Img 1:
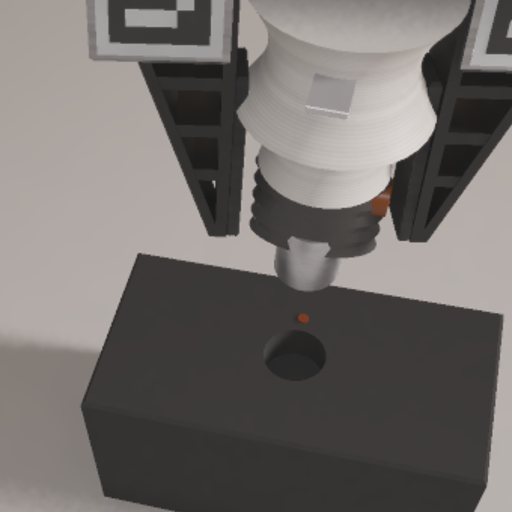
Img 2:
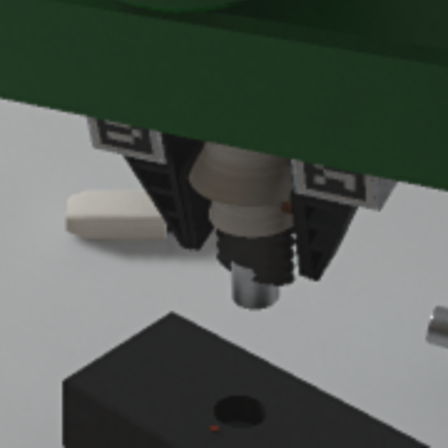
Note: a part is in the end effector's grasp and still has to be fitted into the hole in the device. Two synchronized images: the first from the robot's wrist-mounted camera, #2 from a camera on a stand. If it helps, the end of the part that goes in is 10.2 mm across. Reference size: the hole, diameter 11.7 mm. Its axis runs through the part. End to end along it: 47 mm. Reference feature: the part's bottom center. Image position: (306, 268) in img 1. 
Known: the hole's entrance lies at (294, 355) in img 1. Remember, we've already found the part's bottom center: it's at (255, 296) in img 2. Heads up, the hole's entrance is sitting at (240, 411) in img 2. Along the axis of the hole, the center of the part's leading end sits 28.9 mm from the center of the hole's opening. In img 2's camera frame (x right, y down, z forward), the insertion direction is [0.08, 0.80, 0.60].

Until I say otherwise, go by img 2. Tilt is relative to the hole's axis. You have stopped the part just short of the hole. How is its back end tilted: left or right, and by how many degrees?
Left, 4°

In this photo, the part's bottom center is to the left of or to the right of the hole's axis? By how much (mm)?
right, 1.6 mm

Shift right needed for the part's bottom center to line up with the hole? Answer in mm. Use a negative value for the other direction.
-1.6

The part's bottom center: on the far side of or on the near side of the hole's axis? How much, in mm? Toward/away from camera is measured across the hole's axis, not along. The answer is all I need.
far side, 3.7 mm
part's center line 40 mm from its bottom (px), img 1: (346, 40)
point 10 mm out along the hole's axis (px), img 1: (297, 321)
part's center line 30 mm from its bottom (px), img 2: (253, 176)
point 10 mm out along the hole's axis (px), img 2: (242, 376)
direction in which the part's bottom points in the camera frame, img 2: [0.15, 0.80, 0.59]
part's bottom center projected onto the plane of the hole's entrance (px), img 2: (248, 401)
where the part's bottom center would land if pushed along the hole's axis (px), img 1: (295, 373)
